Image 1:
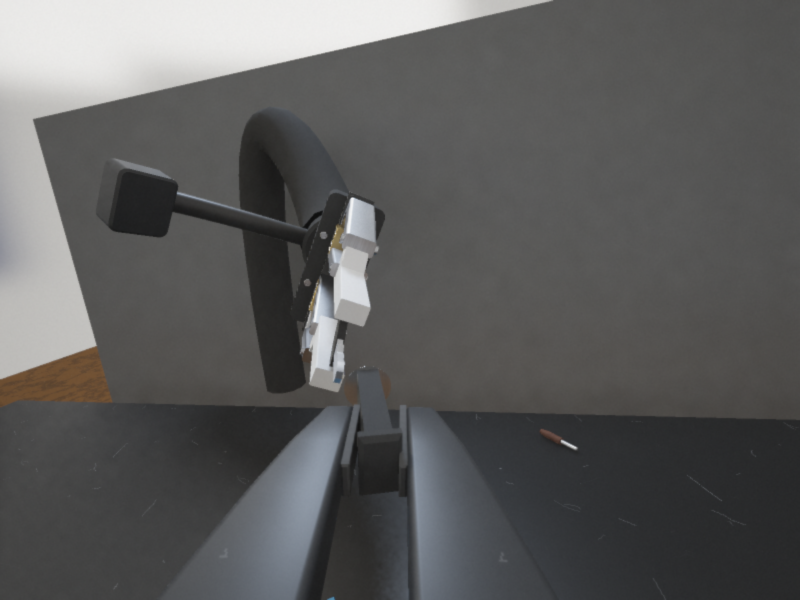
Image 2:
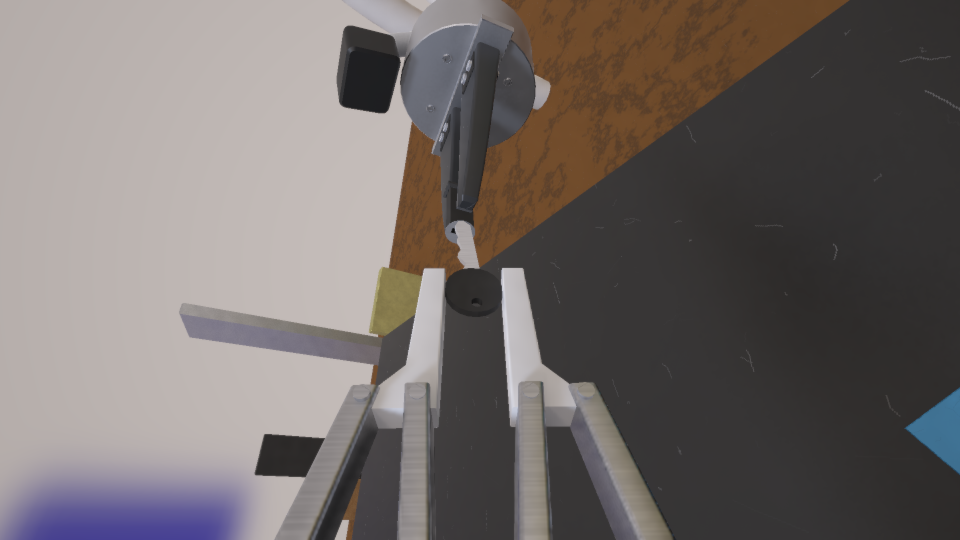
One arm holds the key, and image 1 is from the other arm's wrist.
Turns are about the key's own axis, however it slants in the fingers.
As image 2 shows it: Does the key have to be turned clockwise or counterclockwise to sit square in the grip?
counterclockwise
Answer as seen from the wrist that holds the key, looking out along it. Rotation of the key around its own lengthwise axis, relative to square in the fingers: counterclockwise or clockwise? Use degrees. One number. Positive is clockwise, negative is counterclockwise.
6.9
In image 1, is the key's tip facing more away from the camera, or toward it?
toward
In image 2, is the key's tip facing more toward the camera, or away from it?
away
